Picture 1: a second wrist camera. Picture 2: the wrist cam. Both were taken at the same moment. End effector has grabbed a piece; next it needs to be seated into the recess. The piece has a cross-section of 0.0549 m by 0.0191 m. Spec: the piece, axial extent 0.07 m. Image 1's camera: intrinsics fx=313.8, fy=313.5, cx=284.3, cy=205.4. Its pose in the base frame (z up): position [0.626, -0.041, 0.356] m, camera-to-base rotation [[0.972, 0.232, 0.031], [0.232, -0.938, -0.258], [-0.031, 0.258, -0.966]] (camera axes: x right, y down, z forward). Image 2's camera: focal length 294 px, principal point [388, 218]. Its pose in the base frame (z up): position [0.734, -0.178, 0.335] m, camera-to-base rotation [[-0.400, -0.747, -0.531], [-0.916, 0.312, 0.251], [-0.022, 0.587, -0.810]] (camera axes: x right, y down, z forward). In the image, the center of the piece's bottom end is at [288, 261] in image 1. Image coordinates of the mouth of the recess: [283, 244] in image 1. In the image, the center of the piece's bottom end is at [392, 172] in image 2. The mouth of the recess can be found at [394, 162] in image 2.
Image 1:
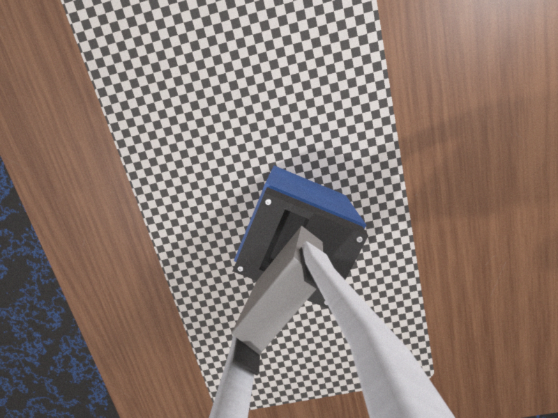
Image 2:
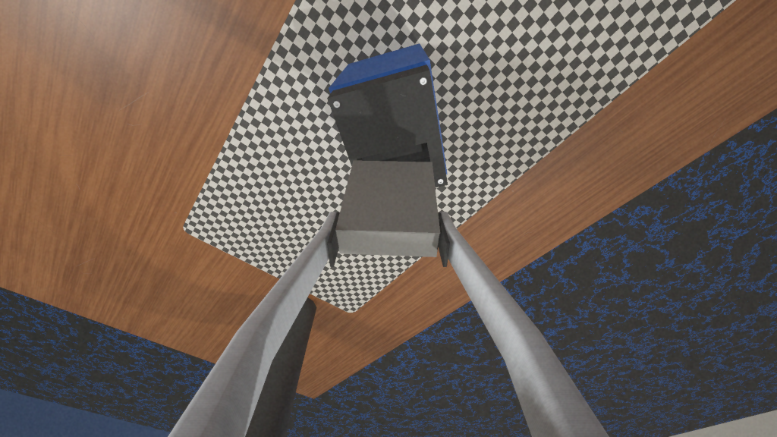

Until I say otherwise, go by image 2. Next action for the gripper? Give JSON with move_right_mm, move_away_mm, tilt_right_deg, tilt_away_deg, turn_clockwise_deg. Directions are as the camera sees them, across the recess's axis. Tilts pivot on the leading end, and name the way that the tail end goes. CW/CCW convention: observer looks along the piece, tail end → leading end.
{"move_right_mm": 1.2, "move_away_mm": 5.3, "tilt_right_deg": 1, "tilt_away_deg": -7, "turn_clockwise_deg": -14}
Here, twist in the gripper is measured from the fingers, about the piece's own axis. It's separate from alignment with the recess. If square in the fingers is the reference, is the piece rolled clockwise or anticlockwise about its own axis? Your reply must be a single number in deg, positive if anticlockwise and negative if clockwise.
0
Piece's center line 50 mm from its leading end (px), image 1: [280, 291]
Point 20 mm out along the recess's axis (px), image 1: [282, 255]
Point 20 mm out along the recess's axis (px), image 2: [394, 174]
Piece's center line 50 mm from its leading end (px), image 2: [389, 219]
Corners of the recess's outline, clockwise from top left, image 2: [356, 158], [426, 142], [431, 166], [364, 181]
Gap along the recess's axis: 27.2 mm
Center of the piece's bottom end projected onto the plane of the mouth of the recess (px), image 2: [392, 156]
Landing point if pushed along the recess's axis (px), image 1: [289, 247]
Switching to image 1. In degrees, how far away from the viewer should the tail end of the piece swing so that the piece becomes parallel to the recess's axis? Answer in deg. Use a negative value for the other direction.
5
